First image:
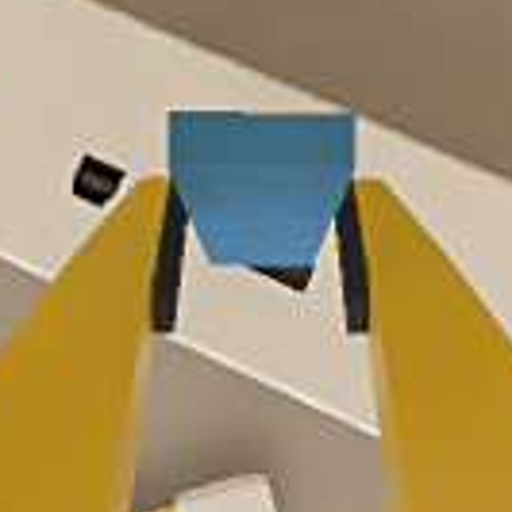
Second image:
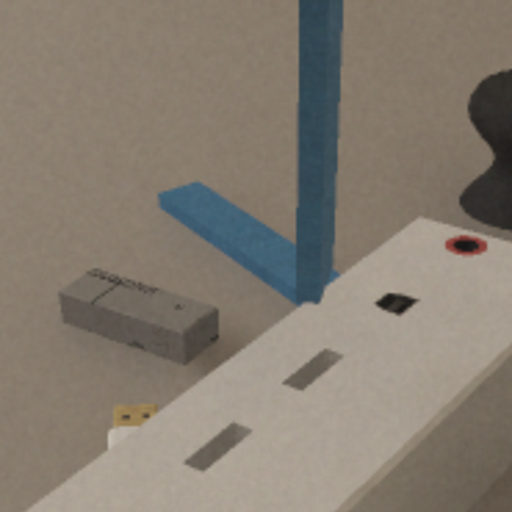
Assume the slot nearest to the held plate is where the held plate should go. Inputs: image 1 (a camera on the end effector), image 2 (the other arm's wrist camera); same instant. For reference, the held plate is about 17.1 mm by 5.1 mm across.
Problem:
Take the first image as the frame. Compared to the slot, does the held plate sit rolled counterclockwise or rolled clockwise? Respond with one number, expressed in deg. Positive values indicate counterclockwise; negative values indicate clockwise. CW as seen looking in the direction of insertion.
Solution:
24
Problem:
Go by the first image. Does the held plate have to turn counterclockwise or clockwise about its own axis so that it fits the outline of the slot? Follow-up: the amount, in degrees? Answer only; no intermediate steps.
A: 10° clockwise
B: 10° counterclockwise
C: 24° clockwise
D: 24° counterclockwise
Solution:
C
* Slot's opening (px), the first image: (266, 260)
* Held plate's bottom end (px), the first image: (261, 250)
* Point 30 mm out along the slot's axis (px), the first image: (267, 241)
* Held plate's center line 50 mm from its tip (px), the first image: (261, 209)
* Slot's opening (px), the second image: (313, 369)
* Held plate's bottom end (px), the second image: (314, 283)
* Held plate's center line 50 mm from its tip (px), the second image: (321, 27)
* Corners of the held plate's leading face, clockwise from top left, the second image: (310, 263), (333, 265), (319, 304), (295, 302)
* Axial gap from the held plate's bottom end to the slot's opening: 20 mm
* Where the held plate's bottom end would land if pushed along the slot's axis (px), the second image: (312, 366)
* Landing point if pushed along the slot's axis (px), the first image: (261, 262)
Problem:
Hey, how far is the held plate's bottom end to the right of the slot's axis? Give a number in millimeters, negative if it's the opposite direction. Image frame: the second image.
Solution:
0
